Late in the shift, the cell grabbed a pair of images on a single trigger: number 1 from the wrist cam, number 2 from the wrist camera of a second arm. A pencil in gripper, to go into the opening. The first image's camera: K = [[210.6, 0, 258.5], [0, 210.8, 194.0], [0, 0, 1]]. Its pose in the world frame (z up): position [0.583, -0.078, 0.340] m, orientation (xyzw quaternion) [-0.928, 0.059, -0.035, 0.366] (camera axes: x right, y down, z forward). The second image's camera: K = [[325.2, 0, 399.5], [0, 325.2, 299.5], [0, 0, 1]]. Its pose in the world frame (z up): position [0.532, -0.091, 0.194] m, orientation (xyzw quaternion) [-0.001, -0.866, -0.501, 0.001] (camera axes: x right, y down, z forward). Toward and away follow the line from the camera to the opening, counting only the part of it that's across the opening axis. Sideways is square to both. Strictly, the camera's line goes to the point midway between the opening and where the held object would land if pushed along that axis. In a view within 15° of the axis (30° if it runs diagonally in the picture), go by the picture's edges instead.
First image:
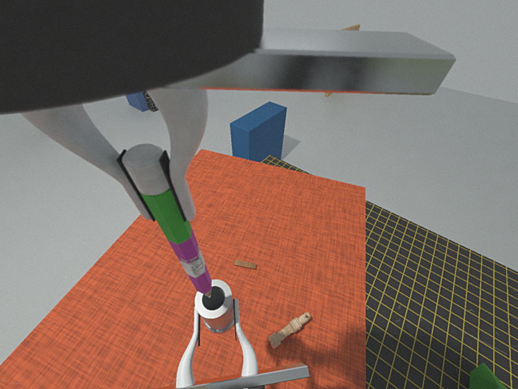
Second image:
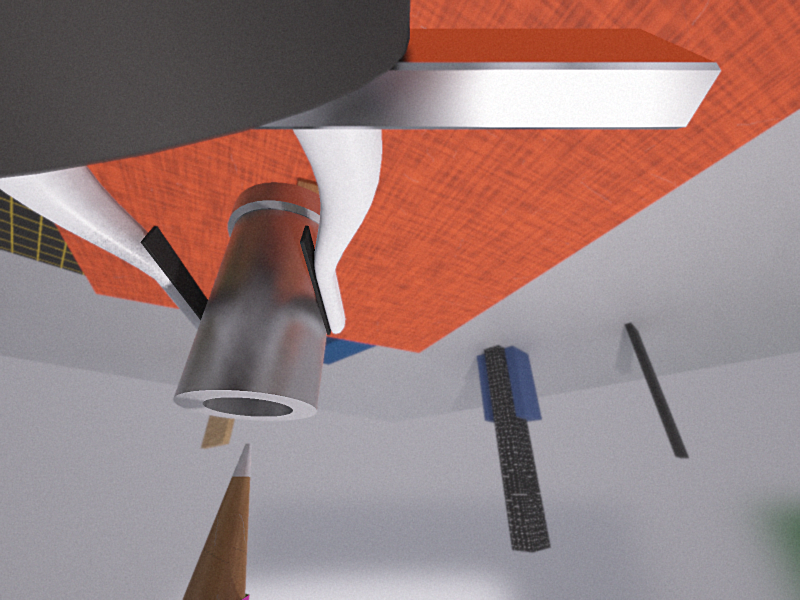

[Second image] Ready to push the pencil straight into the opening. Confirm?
Yes. It's lined up and straight, so slide it straight in.
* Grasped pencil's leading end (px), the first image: [209, 296]
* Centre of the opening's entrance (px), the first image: [213, 297]
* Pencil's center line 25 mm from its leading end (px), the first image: [203, 283]
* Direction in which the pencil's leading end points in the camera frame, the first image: [-0.03, 0.67, 0.74]
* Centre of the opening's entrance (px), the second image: [249, 408]
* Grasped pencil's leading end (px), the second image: [248, 443]
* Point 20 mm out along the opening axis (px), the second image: [220, 534]
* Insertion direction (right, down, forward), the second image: [0.00, -0.86, 0.51]
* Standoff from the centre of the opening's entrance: 6.5 mm
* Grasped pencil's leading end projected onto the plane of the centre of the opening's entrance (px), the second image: [256, 406]
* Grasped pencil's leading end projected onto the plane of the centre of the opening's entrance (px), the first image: [211, 299]

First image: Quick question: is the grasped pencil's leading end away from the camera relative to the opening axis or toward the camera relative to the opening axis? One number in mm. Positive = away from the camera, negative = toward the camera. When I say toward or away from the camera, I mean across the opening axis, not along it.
-0.2
